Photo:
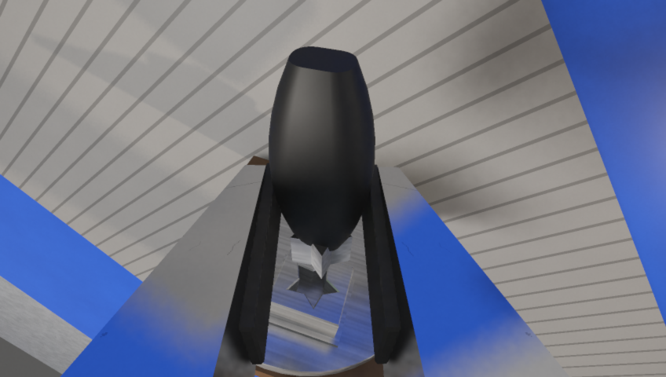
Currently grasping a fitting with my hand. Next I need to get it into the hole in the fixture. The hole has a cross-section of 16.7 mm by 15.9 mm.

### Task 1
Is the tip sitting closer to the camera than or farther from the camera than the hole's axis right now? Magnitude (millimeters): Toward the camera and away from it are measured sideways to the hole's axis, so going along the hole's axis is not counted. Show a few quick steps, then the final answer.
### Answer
Tip at (320, 253), hole at (313, 282)
Gap along the axis ≈ 29.0 mm
Pushed straight in, it lands at (306, 307)
Its miss has a component of 25.7 px closer to the camera
Scale that way ≈ 2.72 px/mm
Offset = 25.7 / 2.72 = 9.4 mm
Final answer: Closer, 9.4 mm
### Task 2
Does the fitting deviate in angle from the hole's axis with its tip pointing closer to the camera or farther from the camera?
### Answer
Farther
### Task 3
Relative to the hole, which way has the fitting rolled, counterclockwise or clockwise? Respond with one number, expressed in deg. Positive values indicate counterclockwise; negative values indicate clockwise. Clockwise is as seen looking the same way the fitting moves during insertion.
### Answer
0
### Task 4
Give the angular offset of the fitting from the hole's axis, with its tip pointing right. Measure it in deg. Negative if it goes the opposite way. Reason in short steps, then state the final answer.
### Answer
Tip at (320, 253)
50 mm back along its center line: (322, 82)
If it were straight, that would be at (367, 80)
The difference has a component of 42.0 px left
At about 5.93 px/mm, that's 42.0 / 5.93 = 7.1 mm
Its back end leans asin(7.1 / 50) = 8° that way, so its tip points right
Final answer: 8
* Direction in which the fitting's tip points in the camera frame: [-0.03, 0.70, 0.71]
